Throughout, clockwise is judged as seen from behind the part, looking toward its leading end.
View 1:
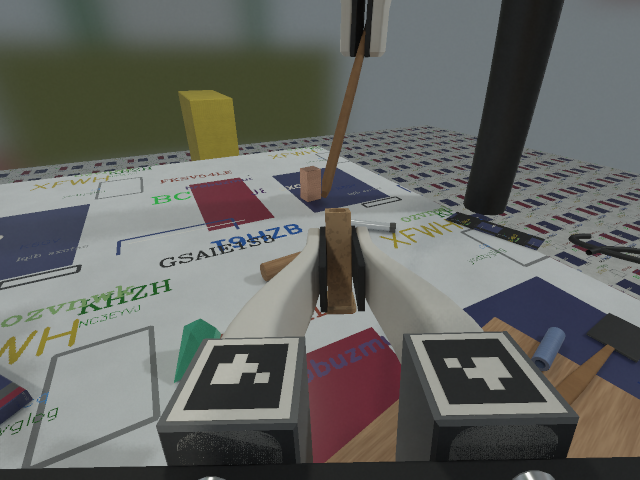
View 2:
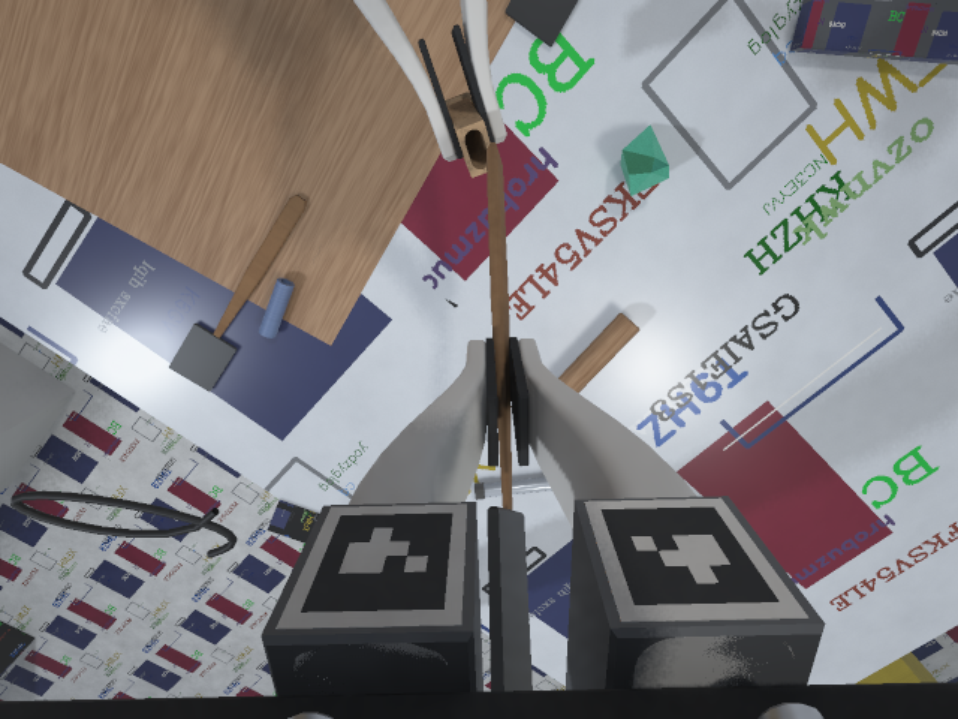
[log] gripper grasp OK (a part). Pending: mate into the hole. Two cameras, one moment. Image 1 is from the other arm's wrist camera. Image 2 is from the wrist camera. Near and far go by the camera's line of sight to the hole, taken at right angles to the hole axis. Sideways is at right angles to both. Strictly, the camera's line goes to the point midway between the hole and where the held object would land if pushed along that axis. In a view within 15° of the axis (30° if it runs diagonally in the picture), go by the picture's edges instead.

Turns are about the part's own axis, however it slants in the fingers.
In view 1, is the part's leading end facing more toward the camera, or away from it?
toward

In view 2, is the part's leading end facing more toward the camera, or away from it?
away

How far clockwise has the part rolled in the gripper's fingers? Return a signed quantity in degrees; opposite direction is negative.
-14
